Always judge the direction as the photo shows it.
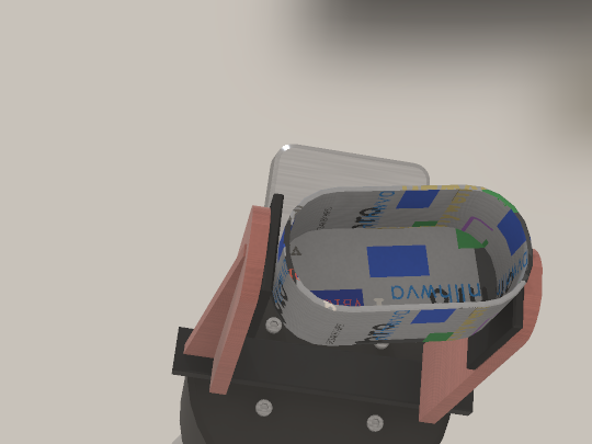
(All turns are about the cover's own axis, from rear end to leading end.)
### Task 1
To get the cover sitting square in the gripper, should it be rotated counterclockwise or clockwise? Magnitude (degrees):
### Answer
Clockwise, 11.0 degrees

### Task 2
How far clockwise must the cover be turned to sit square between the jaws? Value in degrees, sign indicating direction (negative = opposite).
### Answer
11.0
